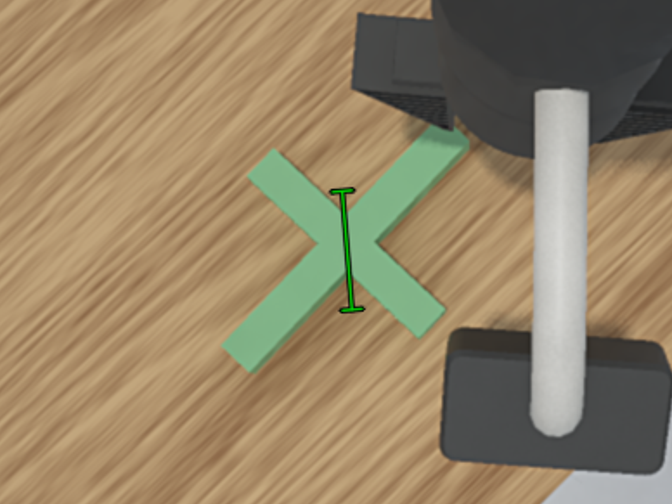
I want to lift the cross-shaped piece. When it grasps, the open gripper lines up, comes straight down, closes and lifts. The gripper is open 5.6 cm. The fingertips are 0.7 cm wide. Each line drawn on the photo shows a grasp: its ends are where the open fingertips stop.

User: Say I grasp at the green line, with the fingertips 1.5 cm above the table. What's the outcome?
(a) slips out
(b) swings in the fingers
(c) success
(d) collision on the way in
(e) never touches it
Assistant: c
